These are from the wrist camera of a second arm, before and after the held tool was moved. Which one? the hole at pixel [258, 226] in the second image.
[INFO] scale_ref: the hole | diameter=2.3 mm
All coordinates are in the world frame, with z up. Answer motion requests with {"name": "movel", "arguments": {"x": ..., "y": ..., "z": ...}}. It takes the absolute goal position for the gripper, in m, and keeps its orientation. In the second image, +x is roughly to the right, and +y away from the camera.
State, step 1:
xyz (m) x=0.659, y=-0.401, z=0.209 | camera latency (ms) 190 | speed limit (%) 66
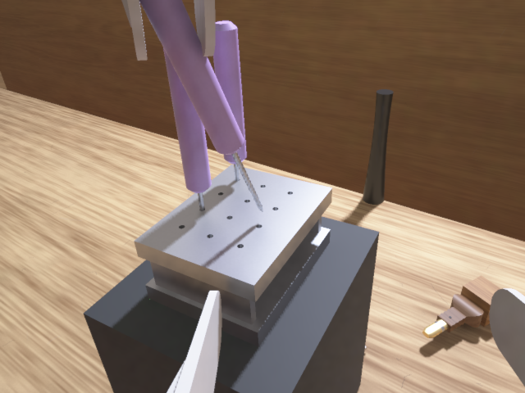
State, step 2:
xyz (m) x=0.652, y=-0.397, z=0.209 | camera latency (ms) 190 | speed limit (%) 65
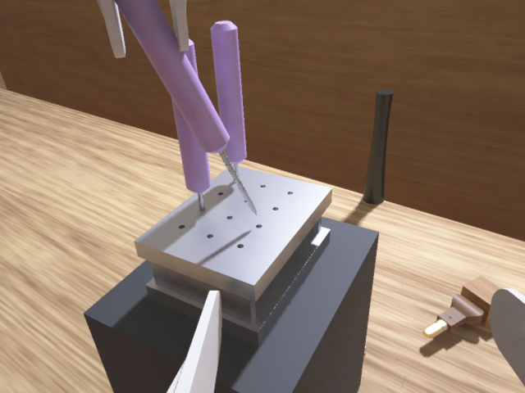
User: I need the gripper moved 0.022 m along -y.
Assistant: {"name": "movel", "arguments": {"x": 0.652, "y": -0.419, "z": 0.209}}
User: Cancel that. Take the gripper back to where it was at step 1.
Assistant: {"name": "movel", "arguments": {"x": 0.659, "y": -0.401, "z": 0.209}}
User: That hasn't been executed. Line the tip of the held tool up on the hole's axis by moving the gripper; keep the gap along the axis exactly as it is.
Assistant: {"name": "movel", "arguments": {"x": 0.653, "y": -0.398, "z": 0.209}}
